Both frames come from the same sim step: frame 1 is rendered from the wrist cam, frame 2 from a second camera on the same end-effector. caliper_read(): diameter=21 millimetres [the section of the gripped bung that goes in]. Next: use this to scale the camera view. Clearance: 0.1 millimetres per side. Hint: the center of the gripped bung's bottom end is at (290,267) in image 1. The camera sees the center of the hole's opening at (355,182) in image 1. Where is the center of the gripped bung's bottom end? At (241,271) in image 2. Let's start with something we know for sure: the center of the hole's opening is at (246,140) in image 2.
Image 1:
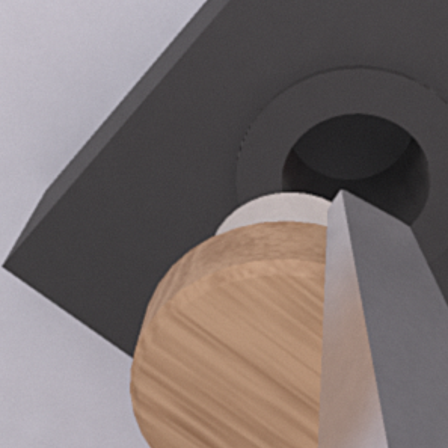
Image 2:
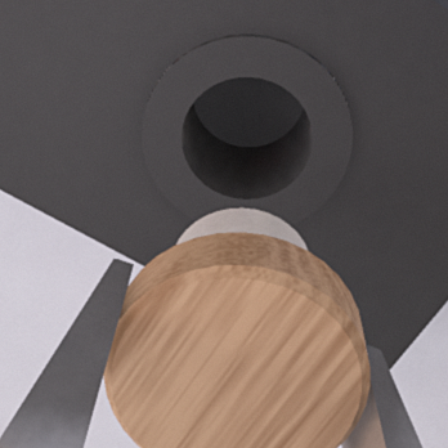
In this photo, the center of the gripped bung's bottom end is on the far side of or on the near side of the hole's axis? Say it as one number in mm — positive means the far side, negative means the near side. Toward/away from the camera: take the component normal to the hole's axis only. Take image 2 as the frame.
9

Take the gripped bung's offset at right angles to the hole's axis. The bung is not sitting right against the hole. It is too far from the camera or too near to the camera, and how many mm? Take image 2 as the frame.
Too far from the camera, by 9 mm.

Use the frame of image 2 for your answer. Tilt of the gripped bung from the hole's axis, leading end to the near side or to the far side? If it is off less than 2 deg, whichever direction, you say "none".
none

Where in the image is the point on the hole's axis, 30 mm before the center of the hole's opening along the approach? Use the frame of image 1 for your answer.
(366,295)

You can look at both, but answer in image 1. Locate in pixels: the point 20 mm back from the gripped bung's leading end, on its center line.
(286,371)

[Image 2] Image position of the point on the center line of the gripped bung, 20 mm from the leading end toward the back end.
(237,360)

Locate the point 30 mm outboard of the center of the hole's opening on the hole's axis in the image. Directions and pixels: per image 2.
(243,224)

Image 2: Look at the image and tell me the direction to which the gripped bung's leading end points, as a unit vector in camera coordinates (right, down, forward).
[0.04, -0.40, 0.92]

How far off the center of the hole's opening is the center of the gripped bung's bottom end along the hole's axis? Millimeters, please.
27 mm

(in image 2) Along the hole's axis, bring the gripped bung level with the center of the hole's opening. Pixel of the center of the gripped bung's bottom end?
(244,189)

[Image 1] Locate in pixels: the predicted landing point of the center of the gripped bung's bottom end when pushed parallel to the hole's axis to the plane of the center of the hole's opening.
(294,171)
